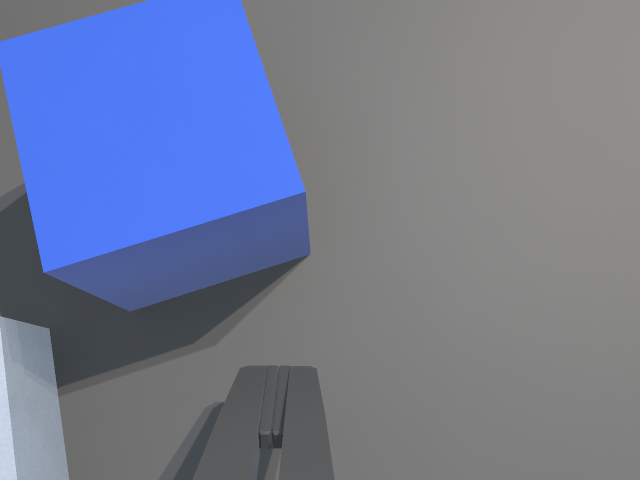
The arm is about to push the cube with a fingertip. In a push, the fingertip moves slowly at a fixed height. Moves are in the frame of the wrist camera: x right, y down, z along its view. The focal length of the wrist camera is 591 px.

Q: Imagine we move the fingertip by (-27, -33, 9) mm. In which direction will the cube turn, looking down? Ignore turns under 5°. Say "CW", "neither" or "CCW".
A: CW

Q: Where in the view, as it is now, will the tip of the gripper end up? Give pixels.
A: (173, 229)

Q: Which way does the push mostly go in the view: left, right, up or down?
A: up

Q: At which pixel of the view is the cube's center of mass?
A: (175, 163)

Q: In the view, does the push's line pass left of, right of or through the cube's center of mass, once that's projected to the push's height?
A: Left of it
